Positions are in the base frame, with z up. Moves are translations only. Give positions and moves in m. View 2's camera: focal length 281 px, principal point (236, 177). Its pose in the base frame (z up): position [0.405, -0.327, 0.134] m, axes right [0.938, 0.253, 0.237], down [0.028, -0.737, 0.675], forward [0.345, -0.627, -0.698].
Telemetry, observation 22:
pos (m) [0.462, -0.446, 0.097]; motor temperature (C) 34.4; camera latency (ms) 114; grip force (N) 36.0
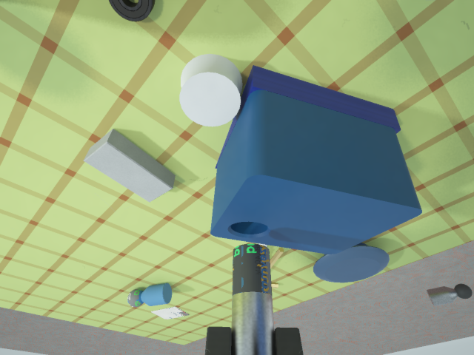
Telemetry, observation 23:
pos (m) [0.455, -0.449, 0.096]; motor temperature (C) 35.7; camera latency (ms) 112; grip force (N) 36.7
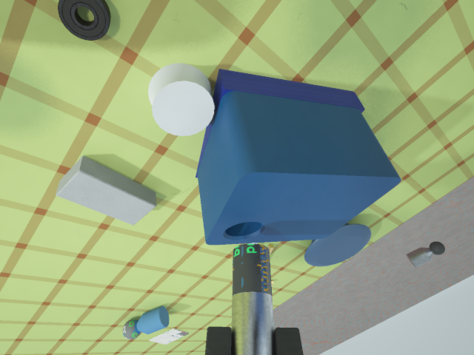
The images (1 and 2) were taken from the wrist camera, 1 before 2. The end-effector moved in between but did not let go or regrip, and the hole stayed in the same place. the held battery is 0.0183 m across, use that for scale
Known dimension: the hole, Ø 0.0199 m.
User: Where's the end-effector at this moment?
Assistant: [0.455, -0.449, 0.096]
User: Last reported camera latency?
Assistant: 112 ms
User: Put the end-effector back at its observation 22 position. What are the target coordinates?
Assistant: [0.462, -0.446, 0.097]
